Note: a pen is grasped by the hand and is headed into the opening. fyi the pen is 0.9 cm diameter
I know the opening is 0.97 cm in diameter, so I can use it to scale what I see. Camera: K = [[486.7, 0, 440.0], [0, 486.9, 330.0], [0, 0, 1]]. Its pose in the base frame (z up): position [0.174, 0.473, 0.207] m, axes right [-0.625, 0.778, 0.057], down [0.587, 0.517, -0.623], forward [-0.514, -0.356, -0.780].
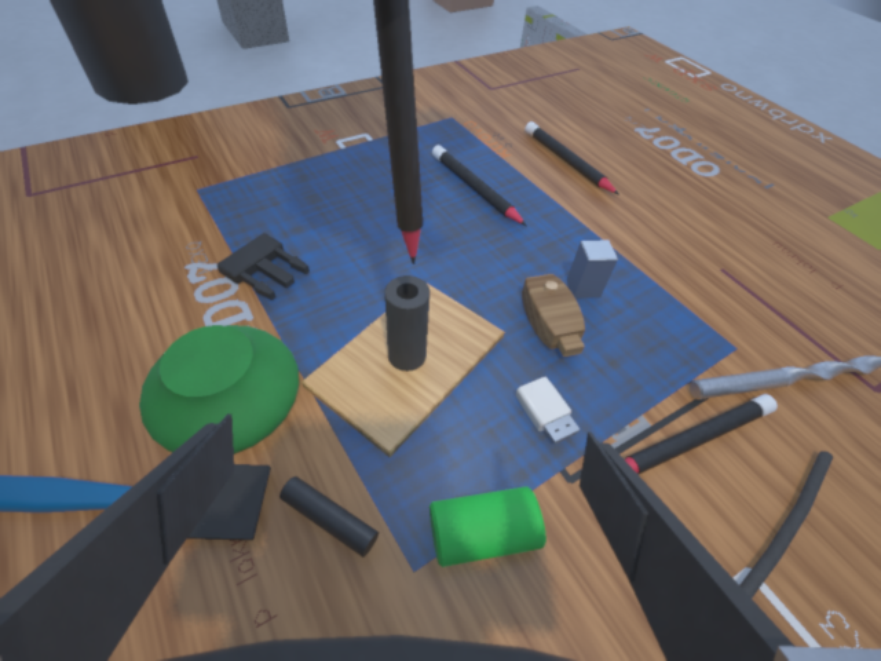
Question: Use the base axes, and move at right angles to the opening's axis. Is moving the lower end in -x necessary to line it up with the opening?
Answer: Yes
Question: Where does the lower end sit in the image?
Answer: (413, 263)
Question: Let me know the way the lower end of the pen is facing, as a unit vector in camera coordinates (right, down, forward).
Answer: [0.03, 0.70, 0.71]
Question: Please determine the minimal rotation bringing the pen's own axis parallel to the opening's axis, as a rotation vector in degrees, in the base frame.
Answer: [-8, 2, 0]
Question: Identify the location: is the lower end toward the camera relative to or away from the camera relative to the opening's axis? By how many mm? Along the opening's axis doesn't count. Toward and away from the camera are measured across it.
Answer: 13.1 mm toward
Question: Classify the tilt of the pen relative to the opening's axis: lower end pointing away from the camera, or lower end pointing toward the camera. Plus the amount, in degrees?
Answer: 6° toward
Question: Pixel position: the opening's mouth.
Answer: (407, 291)
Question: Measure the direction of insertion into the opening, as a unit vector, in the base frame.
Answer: [0.00, 0.00, -1.00]
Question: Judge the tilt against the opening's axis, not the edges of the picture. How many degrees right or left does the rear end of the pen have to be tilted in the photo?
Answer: 5° right.
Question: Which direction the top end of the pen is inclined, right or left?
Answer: It is inclined to the left.
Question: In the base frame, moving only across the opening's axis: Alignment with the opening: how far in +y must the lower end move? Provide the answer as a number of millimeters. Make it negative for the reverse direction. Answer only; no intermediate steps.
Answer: -10.2
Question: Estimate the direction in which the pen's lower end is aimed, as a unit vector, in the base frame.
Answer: [0.03, 0.13, -0.99]
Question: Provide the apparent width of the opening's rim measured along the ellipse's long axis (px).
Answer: 23
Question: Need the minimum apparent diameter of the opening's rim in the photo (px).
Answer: 16
